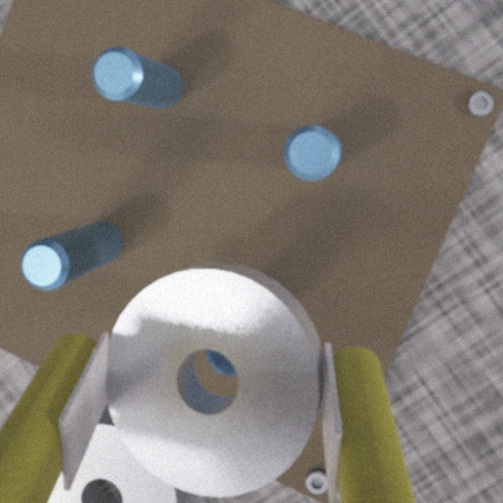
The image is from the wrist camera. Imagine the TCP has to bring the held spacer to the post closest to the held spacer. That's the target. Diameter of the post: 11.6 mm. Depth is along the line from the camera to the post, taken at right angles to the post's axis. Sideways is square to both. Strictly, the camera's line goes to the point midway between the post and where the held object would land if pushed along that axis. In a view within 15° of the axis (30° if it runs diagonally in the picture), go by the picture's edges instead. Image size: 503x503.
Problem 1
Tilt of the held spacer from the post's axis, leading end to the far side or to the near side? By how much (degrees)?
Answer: far side, 1°
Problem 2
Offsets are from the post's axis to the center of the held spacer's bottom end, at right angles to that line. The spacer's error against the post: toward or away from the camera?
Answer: Away
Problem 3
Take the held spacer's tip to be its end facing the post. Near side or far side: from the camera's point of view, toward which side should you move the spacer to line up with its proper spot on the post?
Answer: Near side
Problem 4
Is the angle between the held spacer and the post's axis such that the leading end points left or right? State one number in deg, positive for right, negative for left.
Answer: 6
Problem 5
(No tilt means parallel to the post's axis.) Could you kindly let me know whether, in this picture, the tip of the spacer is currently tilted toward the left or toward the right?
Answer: The tip is tilted toward the right.
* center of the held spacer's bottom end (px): (221, 366)
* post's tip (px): (229, 351)
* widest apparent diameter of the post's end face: 42 px
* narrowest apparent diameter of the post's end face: 39 px
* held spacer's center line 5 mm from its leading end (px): (214, 374)
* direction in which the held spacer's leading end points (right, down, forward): [0.21, 0.03, 0.98]
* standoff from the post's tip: 6.6 mm
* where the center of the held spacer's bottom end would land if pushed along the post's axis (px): (228, 355)
